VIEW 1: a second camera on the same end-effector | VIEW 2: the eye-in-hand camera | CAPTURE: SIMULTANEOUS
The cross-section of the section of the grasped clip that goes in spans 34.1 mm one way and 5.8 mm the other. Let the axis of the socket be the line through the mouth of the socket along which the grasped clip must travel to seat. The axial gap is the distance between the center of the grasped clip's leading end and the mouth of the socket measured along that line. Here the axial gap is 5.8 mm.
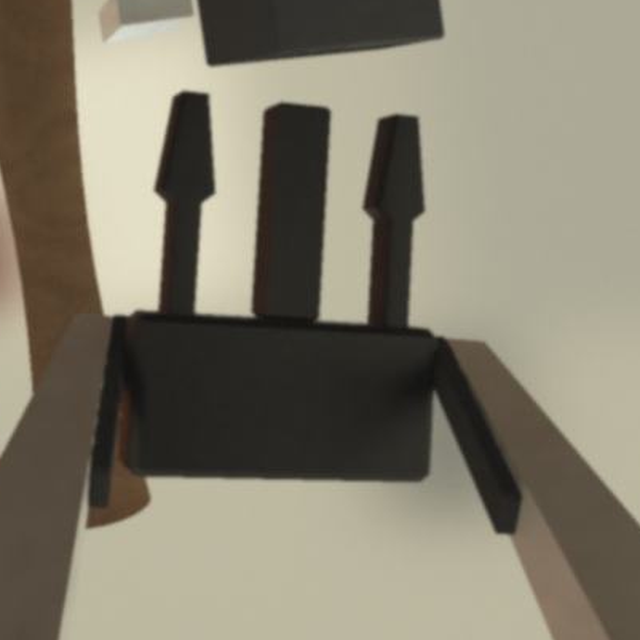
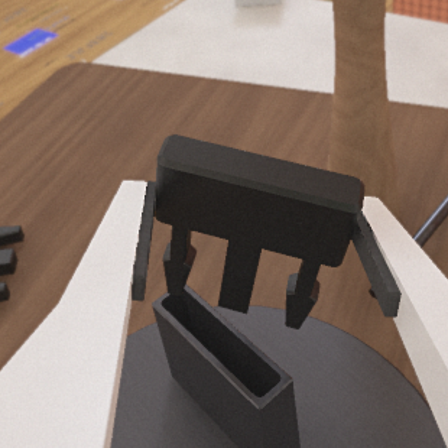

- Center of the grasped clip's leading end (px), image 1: [296, 106]
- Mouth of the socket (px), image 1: [336, 51]
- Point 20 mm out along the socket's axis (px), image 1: [359, 218]
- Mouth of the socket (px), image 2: [216, 337]
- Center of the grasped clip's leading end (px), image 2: [234, 300]
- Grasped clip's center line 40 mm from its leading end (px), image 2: [257, 185]
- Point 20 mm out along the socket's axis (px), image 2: [204, 277]
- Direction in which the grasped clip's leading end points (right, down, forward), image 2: [-0.06, 0.74, 0.67]
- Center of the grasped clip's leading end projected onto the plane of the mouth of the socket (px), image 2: [237, 316]
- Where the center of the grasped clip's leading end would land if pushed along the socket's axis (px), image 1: [290, 60]
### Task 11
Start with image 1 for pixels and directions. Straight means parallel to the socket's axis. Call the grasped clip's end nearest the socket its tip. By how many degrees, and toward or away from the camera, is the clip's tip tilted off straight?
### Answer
10 degrees, away from the camera.
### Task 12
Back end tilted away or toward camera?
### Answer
toward
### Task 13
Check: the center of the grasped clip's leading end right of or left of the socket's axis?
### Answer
Left
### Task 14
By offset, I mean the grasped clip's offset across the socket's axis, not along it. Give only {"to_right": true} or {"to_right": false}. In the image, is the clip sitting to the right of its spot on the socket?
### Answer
{"to_right": false}
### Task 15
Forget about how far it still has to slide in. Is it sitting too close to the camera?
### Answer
No
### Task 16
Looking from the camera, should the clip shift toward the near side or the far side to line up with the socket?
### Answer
Near side
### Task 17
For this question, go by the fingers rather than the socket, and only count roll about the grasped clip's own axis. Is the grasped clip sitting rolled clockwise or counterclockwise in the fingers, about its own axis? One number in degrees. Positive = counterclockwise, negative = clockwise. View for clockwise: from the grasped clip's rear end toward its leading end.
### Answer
-13
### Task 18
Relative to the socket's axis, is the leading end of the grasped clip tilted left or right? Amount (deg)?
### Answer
Right, 11°
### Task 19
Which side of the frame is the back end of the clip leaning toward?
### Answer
Left
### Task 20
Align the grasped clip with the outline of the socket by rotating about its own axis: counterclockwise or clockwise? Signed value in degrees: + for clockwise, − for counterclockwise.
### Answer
36
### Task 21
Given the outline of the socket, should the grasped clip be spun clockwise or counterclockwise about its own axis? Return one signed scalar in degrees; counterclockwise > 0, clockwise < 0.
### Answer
-36
